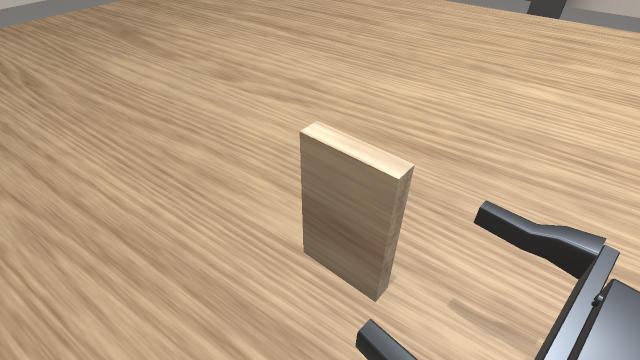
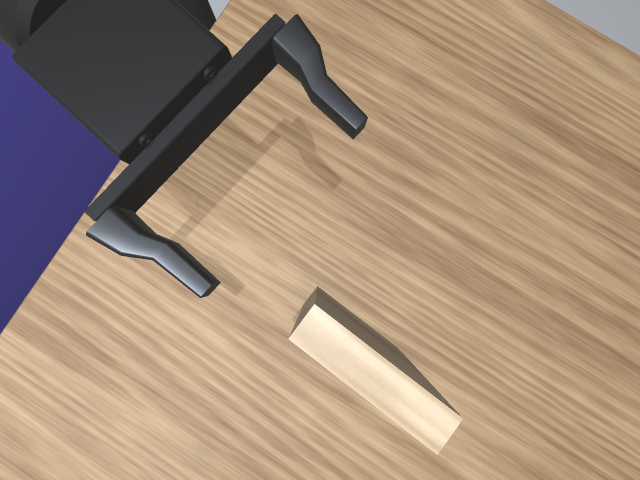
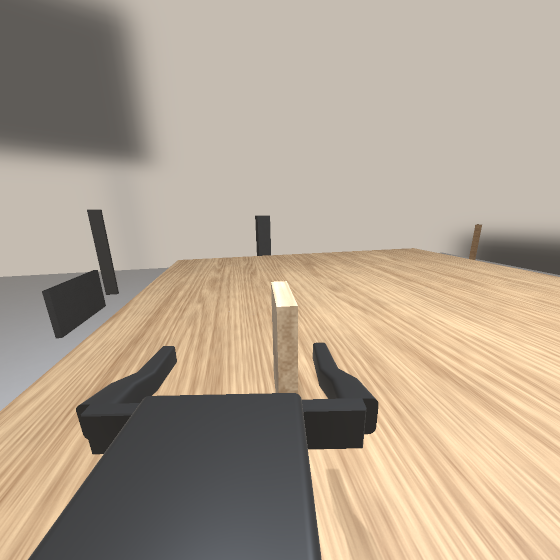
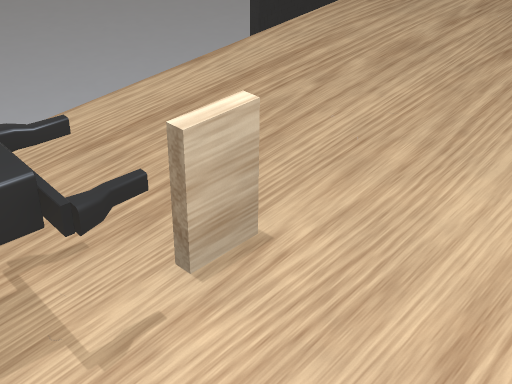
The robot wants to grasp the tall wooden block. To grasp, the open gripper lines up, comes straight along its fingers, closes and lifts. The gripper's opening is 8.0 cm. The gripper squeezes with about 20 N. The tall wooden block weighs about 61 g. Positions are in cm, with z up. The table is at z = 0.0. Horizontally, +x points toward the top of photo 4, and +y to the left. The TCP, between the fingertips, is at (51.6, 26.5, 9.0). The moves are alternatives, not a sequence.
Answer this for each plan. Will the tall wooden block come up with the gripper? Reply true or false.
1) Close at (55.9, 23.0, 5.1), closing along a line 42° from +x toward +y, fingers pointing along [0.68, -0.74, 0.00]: false
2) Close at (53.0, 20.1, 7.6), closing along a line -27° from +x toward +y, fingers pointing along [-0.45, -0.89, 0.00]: false
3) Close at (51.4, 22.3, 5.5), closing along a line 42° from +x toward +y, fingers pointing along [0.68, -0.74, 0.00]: false
